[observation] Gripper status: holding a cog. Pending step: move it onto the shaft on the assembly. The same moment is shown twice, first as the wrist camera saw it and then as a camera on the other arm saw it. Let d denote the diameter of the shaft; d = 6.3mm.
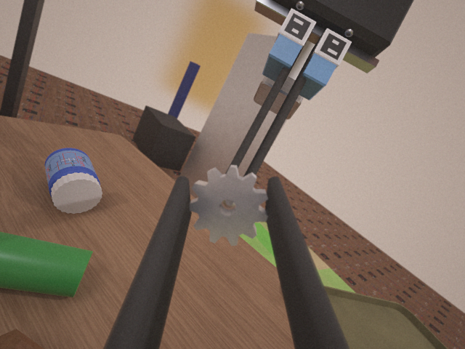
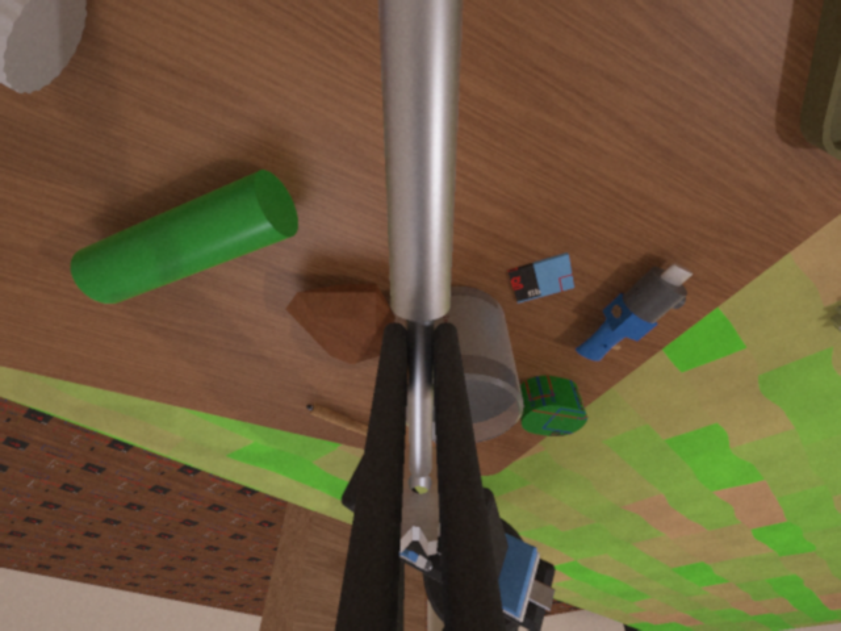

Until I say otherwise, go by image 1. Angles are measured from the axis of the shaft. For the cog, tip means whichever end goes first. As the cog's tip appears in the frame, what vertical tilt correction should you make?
Tip tilted down
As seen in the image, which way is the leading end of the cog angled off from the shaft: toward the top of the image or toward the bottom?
top
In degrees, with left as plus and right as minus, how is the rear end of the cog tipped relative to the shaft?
+4°
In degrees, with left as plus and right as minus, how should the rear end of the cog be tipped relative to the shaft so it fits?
-4°
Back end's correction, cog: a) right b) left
a
